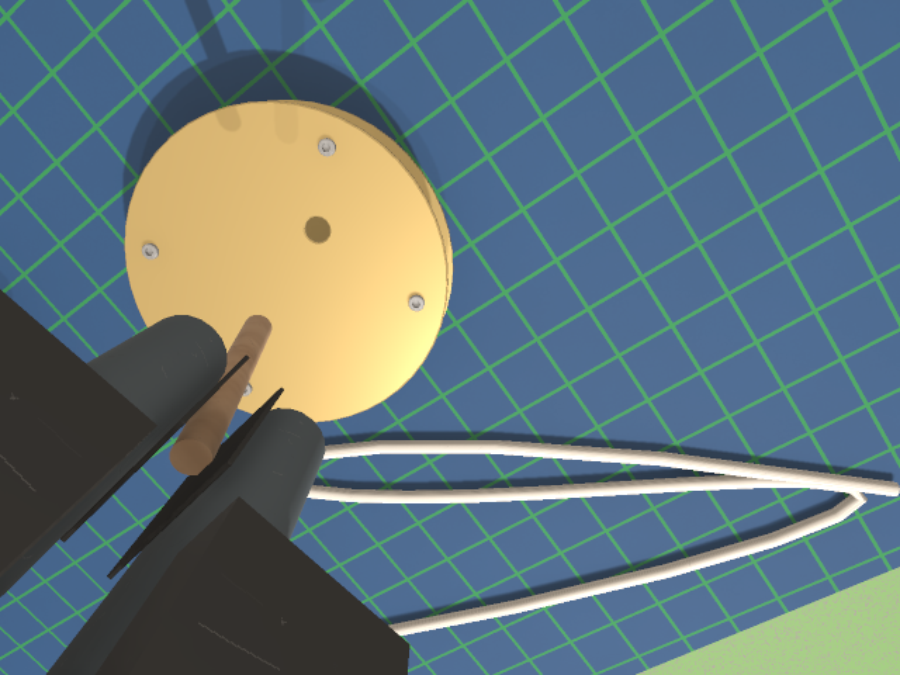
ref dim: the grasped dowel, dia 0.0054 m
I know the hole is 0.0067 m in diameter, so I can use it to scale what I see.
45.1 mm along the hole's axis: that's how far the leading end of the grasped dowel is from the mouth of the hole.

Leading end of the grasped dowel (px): (258, 327)
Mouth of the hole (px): (316, 229)
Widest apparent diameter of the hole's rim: 27 px
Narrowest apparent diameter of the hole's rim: 24 px
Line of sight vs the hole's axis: 21°
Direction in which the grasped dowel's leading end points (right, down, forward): [-0.09, -0.35, 0.93]
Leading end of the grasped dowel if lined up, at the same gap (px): (250, 277)
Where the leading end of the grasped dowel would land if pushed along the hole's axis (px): (321, 268)
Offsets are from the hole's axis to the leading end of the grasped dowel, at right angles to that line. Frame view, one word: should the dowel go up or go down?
up
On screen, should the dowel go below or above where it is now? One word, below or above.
above
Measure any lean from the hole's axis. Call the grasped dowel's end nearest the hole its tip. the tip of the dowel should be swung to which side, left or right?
right
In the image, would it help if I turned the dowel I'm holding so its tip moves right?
Yes
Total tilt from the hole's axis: 11°
